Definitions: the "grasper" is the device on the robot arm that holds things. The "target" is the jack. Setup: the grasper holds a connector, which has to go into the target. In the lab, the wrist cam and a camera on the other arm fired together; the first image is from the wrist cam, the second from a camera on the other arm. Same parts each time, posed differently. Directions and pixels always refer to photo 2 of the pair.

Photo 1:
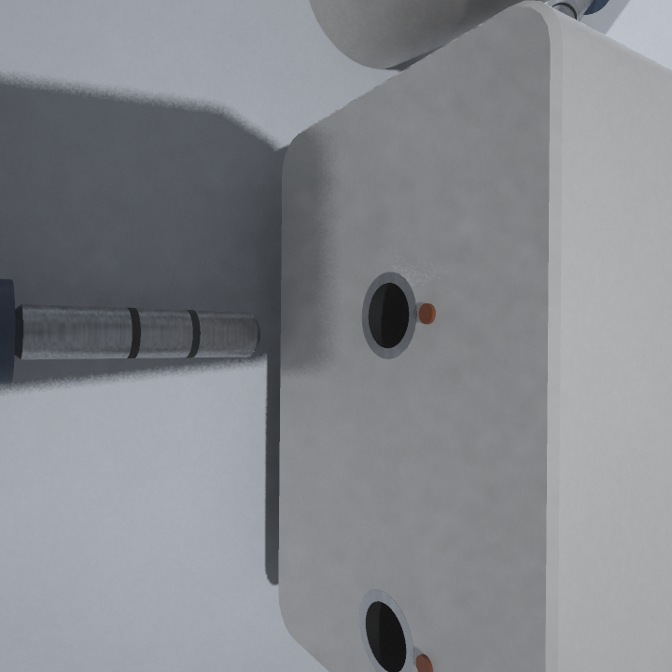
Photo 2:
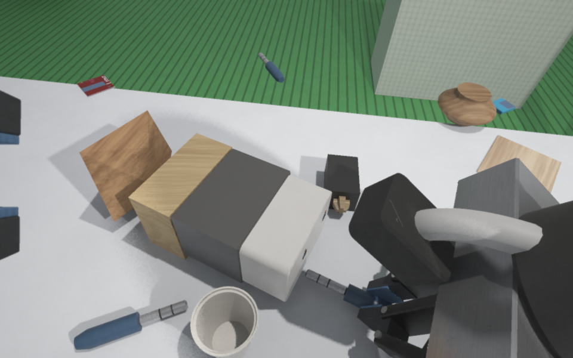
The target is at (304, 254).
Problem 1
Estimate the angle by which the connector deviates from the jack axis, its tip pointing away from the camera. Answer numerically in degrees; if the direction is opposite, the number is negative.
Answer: 0
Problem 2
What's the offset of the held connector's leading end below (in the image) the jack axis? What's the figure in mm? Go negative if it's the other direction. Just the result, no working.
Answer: 10.2
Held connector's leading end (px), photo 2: (306, 272)

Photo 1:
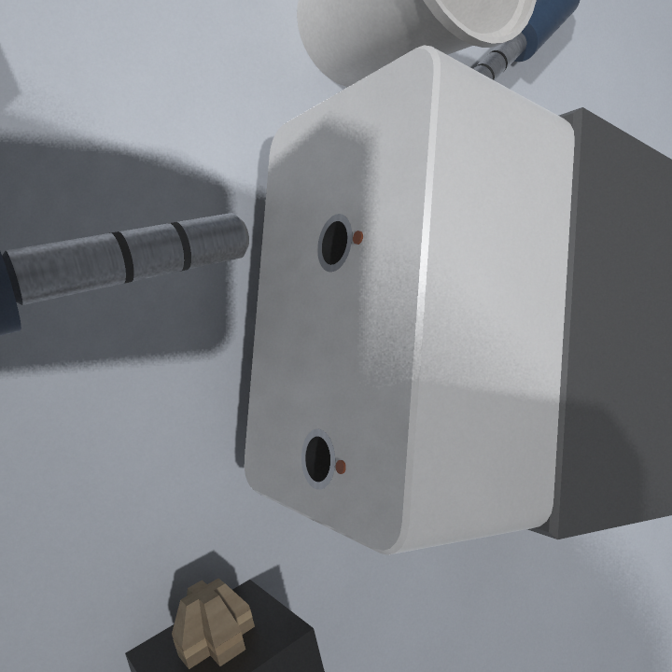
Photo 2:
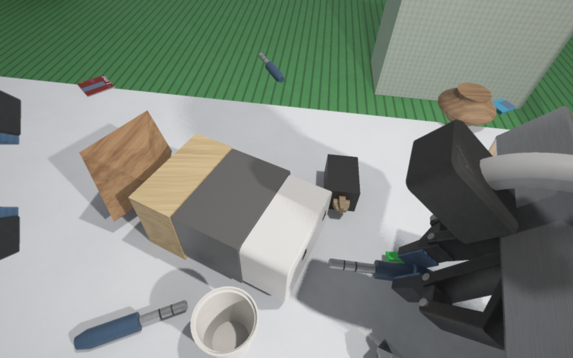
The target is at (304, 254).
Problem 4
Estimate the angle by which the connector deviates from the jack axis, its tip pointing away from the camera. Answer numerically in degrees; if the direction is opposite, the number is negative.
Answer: -12
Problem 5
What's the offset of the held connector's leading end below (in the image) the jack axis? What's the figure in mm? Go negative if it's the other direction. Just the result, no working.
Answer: -1.6
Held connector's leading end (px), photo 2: (328, 263)

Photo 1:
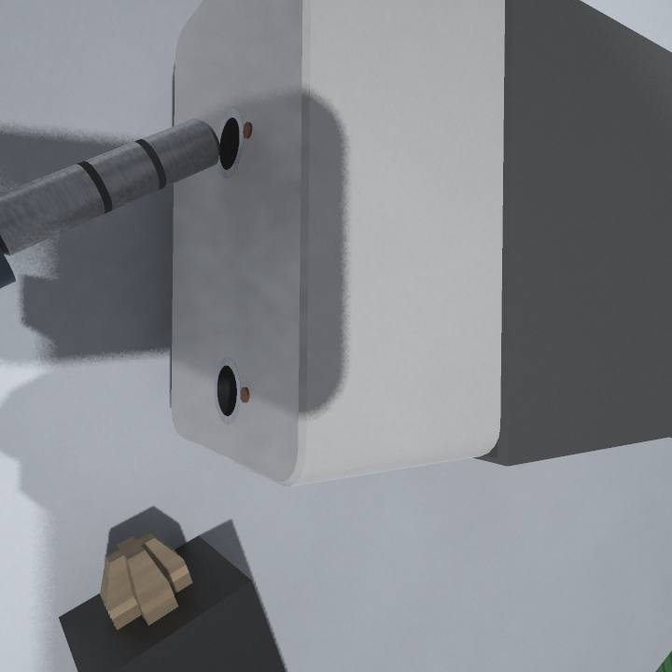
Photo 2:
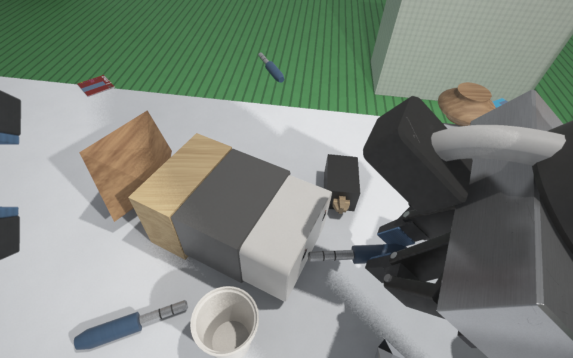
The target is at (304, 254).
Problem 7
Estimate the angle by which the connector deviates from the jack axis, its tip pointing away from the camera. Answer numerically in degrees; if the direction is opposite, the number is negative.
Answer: -16
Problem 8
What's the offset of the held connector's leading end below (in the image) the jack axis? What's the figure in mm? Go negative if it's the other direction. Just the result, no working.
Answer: 0.1
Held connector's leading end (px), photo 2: (308, 256)

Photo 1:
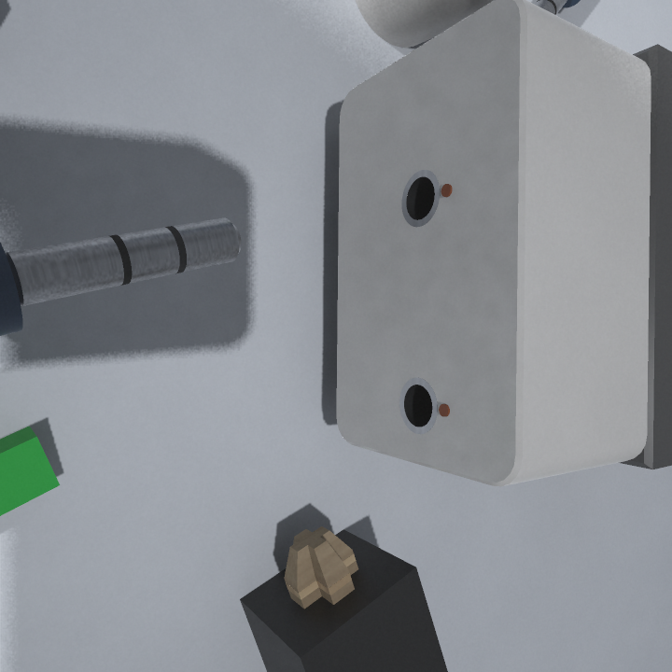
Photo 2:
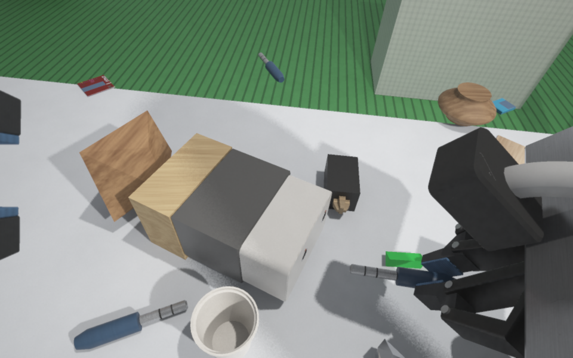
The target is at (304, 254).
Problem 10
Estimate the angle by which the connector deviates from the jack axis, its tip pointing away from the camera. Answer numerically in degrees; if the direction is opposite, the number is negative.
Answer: -4
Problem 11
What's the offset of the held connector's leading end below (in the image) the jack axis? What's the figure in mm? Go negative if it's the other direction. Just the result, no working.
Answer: -4.1
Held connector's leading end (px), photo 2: (350, 268)

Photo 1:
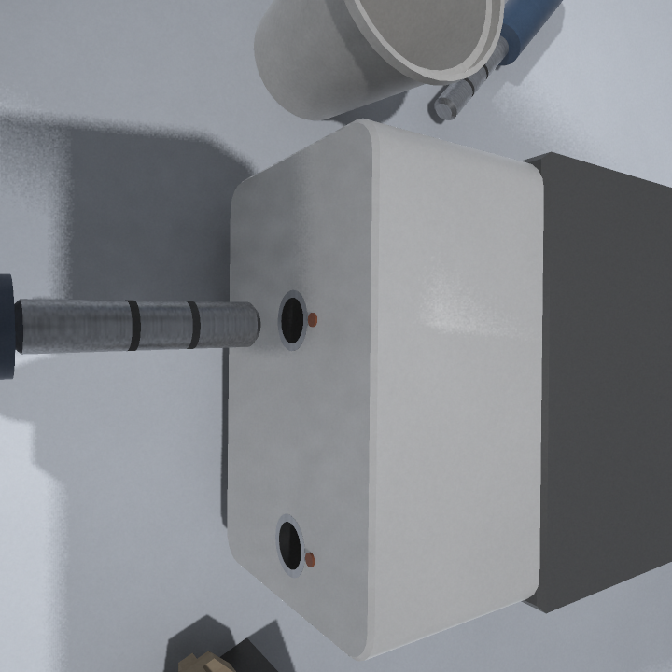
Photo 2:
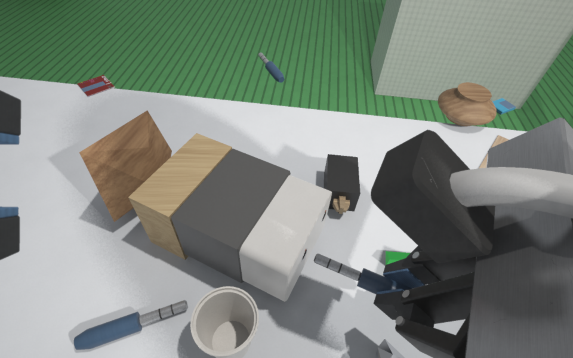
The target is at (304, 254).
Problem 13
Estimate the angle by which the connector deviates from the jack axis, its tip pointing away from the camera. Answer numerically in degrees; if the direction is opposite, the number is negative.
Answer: -1
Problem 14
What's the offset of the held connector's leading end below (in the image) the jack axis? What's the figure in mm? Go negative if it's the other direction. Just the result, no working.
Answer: -1.3
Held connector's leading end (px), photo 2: (314, 257)
